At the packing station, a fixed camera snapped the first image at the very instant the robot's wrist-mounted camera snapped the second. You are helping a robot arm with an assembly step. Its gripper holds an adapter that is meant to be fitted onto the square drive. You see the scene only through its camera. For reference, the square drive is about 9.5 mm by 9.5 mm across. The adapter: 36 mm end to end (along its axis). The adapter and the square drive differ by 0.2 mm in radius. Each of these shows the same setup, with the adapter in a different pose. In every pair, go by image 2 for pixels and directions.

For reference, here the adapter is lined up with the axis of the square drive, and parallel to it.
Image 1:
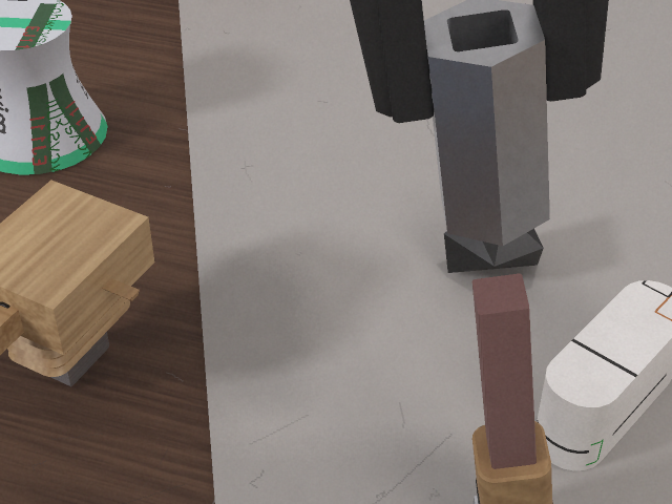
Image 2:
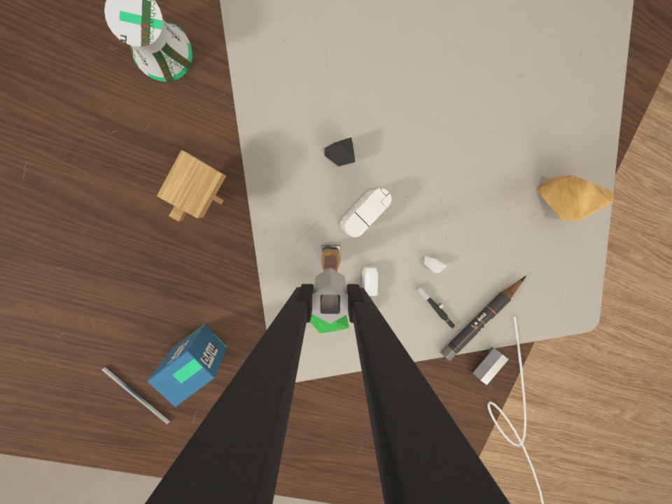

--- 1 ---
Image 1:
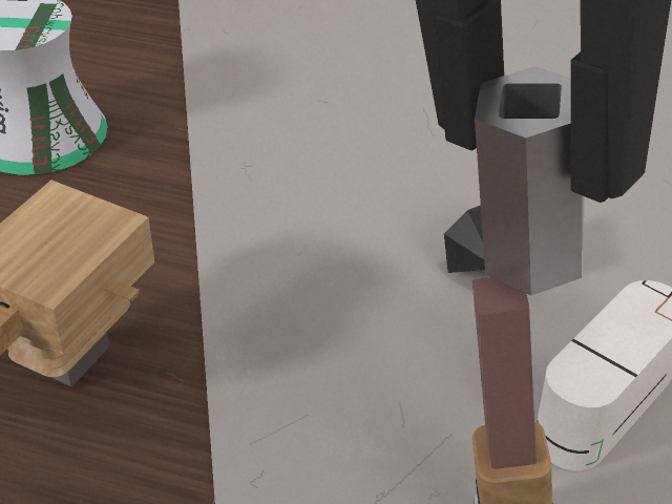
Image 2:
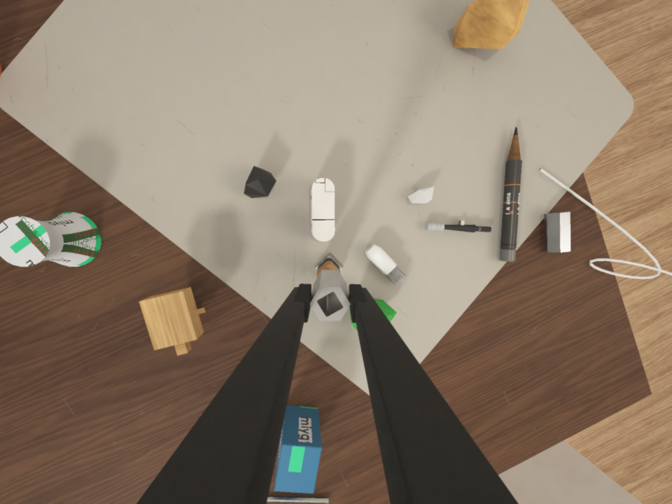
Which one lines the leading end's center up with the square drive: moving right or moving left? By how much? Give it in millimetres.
1 mm left

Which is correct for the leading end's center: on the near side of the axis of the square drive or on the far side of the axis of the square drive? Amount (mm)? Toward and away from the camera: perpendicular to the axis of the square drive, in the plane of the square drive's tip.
9 mm to the near side

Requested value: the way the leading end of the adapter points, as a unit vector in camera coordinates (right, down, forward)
[-0.01, -0.19, 0.98]

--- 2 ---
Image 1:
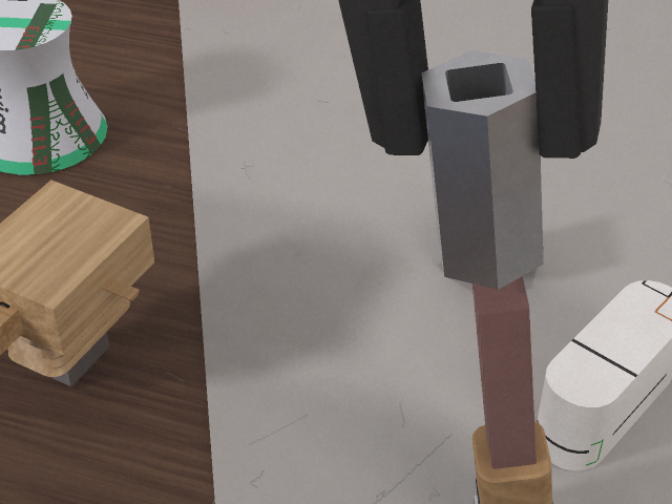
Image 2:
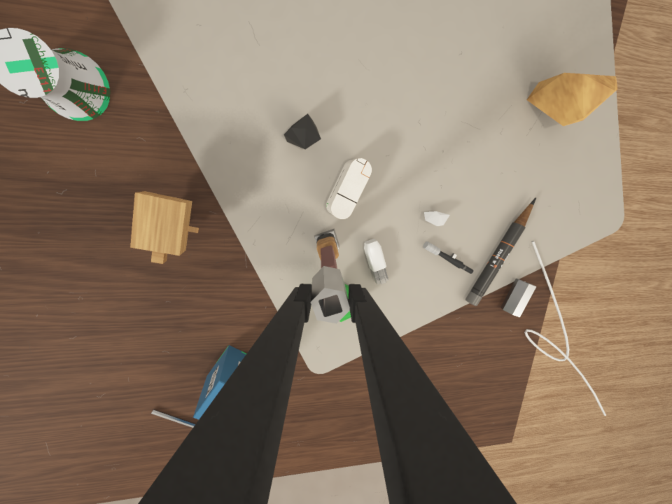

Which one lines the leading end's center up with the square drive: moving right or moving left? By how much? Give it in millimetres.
1 mm right

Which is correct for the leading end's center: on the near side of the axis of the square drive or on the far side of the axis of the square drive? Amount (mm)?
0 mm

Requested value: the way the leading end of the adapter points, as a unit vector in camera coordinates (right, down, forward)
[-0.04, -0.27, 0.96]

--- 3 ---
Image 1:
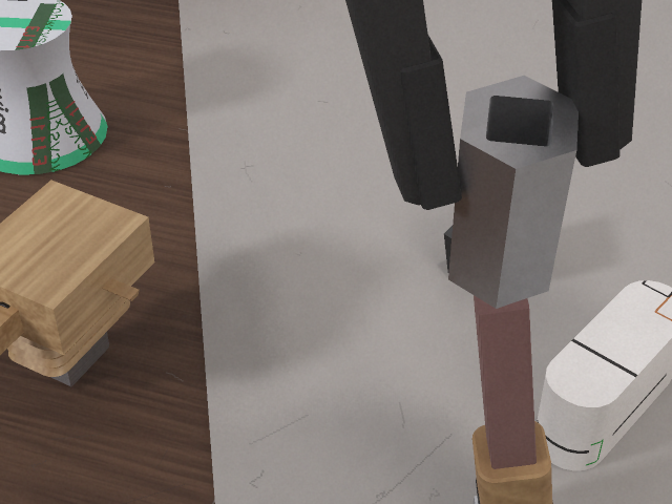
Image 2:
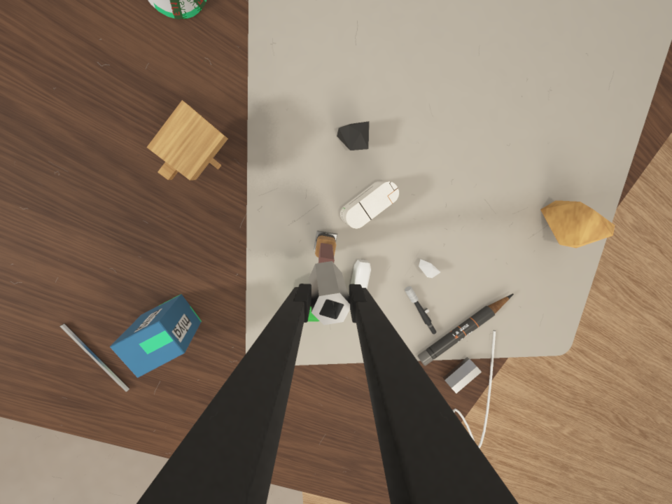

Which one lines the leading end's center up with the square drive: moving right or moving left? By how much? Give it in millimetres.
1 mm right

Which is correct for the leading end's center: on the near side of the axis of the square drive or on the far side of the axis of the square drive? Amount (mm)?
3 mm to the far side

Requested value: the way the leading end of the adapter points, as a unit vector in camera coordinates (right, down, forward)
[-0.11, -0.42, 0.90]

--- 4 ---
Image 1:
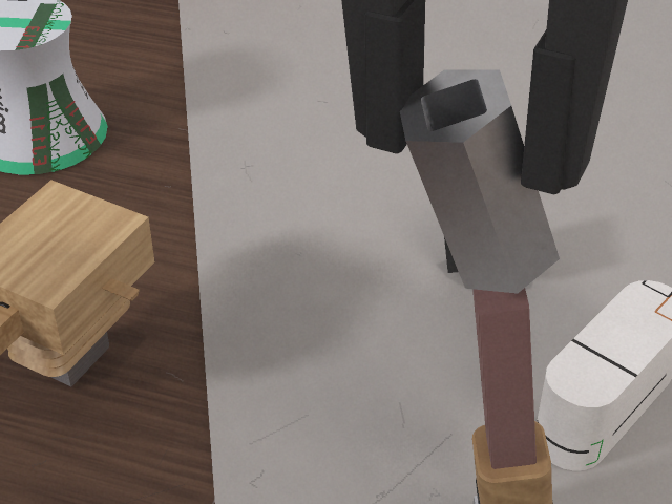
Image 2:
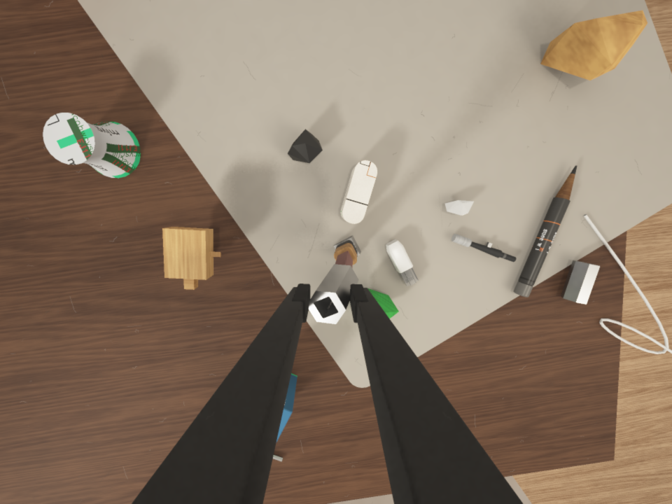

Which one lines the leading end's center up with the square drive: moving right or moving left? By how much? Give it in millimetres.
1 mm left

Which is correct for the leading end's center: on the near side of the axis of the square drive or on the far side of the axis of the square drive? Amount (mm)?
2 mm to the near side

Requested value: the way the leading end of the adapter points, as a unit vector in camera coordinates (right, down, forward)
[0.26, -0.34, 0.90]

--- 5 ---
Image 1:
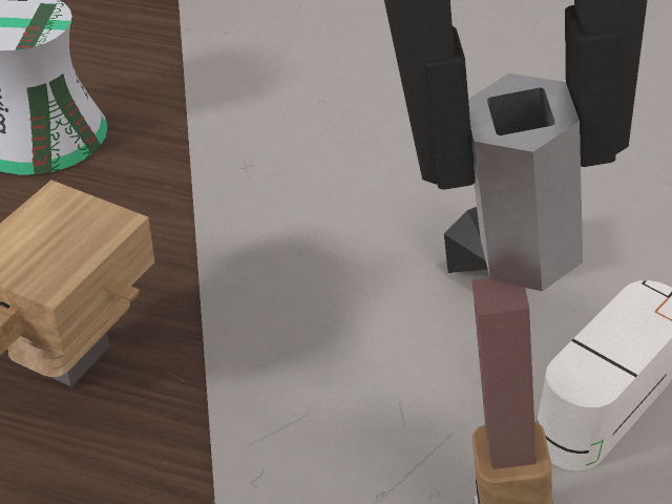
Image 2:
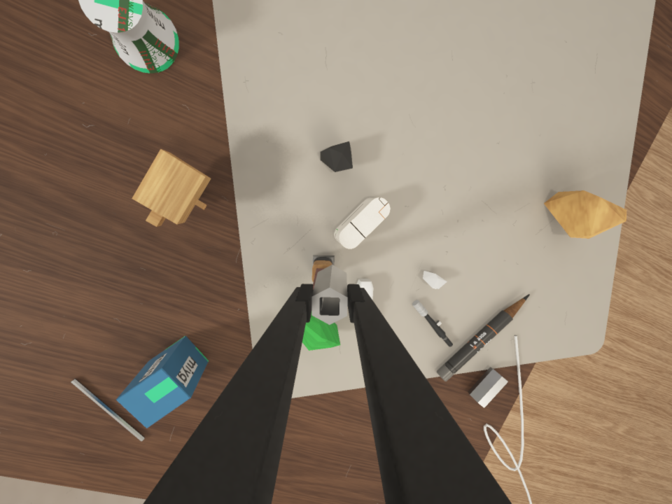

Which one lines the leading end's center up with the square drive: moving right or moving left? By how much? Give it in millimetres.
7 mm left

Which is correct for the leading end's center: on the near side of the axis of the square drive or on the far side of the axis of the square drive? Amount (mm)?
9 mm to the near side

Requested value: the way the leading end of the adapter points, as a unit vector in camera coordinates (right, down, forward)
[0.03, -0.28, 0.96]
